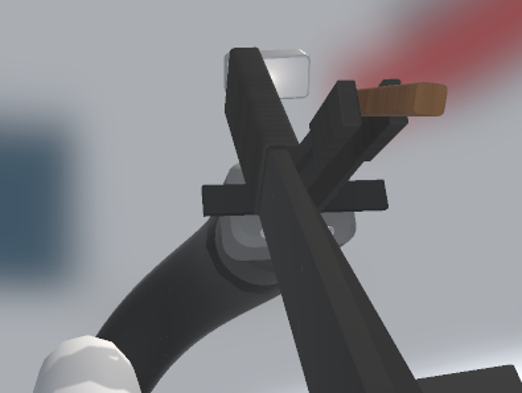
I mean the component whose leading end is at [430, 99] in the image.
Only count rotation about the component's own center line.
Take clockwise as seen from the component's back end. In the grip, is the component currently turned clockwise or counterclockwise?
Counterclockwise

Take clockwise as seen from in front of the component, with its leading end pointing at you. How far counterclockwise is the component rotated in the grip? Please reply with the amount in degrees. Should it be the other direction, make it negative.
-8.0

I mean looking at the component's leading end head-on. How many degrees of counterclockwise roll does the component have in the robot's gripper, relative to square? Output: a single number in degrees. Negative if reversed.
-8.0

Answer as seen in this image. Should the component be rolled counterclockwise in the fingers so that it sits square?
Yes
